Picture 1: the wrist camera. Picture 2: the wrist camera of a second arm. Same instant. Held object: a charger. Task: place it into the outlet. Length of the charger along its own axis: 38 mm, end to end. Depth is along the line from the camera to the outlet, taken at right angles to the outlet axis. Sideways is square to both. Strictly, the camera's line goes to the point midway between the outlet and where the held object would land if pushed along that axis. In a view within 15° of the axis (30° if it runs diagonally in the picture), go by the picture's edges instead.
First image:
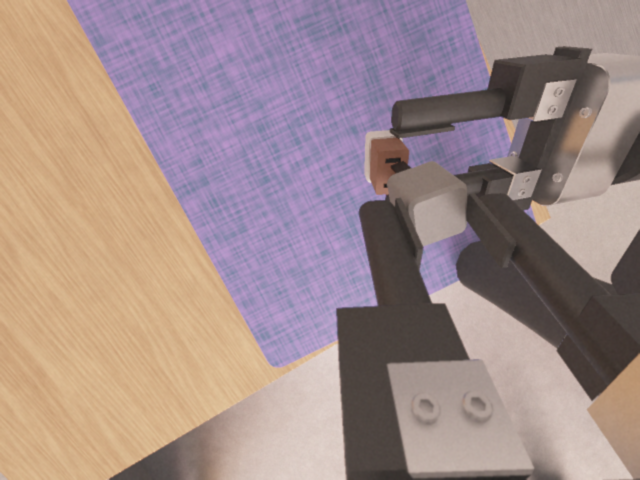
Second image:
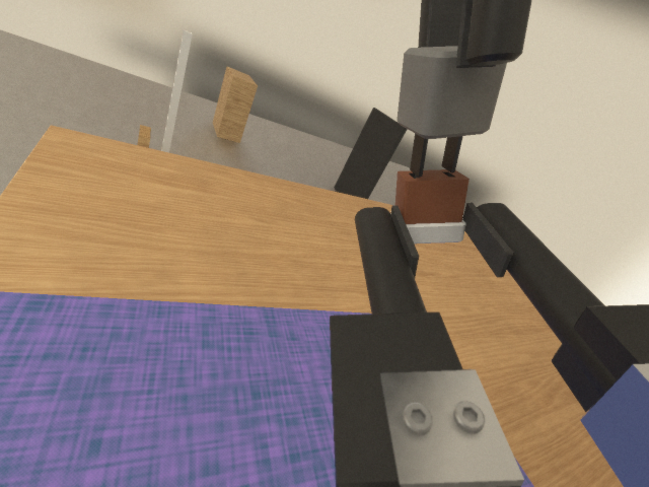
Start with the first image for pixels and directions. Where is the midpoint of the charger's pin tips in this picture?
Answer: (398, 176)
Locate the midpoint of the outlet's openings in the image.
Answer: (392, 173)
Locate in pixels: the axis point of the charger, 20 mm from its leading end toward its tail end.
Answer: (418, 196)
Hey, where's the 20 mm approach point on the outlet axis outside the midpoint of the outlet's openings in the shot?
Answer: (404, 193)
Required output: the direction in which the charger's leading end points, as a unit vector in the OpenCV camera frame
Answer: [-0.20, -0.55, 0.81]
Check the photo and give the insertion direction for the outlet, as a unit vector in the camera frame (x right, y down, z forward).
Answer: [-0.06, -0.58, 0.81]
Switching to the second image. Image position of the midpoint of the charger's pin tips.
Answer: (432, 171)
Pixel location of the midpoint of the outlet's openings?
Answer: (431, 175)
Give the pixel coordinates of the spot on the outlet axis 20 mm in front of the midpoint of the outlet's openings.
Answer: (438, 117)
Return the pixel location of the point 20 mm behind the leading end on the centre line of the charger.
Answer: (442, 113)
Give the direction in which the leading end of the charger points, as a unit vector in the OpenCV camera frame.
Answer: [0.02, 0.83, 0.55]
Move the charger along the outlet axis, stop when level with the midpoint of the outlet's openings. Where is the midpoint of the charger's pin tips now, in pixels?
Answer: (431, 177)
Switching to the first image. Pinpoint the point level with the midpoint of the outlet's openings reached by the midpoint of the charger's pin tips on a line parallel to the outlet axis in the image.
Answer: (397, 174)
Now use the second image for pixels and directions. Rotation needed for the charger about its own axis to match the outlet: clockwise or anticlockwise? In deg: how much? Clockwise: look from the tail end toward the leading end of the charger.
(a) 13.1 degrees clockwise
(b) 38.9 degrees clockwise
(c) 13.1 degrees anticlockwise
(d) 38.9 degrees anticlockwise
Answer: a
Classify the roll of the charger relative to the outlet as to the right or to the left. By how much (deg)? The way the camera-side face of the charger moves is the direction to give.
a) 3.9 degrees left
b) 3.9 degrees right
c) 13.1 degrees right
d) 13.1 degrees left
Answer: c
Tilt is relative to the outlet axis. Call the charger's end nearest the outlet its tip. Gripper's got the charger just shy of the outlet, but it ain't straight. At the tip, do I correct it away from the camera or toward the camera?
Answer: Toward
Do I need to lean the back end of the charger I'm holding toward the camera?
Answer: No.
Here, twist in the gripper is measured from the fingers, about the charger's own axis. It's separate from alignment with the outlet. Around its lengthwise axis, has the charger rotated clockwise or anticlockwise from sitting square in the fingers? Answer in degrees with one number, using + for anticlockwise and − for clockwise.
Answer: +13.1
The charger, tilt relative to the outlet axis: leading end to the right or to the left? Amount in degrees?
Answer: 3.2 degrees left
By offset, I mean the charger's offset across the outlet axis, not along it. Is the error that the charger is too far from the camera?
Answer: No
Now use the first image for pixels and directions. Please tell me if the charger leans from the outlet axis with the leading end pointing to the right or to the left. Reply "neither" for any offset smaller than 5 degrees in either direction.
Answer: left
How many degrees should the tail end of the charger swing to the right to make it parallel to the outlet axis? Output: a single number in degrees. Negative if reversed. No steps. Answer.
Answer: -7.3
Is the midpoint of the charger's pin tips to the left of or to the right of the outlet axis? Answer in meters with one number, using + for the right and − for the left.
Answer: +0.0018
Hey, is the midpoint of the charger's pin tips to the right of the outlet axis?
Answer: yes
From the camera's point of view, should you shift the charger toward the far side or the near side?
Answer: The near side
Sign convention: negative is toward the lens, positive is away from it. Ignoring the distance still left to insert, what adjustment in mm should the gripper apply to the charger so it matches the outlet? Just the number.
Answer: -2.2
